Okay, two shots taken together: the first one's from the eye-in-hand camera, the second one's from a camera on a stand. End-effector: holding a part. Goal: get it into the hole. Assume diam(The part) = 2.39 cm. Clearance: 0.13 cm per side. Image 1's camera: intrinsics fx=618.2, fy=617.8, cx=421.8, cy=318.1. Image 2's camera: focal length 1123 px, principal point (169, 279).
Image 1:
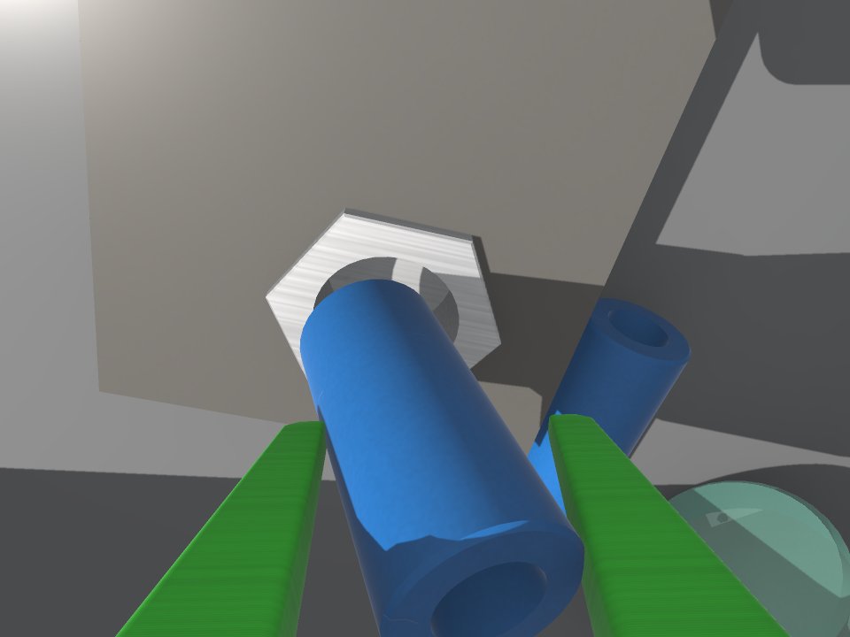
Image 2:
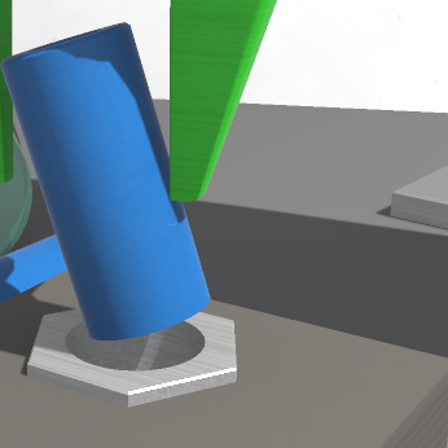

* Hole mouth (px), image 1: (386, 322)
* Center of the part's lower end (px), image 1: (368, 339)
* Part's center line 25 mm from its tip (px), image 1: (412, 435)
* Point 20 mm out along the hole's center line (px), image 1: (379, 392)
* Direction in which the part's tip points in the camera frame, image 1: [-0.32, -0.51, 0.80]
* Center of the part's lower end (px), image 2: (149, 314)
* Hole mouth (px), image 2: (135, 339)
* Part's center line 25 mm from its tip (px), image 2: (109, 188)
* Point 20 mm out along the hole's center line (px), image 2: (136, 240)
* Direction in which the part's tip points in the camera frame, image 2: [0.28, 0.93, 0.25]
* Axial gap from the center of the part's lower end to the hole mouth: 5.6 mm
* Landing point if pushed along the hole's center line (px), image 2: (148, 341)
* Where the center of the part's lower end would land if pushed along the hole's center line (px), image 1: (371, 322)
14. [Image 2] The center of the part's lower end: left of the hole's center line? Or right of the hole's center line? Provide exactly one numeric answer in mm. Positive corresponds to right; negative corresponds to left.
2.6
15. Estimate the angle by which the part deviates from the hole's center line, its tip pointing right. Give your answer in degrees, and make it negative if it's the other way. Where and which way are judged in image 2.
17
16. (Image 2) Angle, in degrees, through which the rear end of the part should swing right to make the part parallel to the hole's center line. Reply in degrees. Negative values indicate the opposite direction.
17
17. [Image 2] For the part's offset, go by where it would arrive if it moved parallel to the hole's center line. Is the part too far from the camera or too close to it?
Too close to the camera, by 0.9 mm.
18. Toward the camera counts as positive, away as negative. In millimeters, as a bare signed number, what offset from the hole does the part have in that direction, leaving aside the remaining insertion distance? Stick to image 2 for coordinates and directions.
0.9
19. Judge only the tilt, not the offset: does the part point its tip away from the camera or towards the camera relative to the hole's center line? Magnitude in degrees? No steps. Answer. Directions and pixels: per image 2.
7° towards
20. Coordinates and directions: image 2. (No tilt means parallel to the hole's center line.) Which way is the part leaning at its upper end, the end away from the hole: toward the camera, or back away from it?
Back away from it
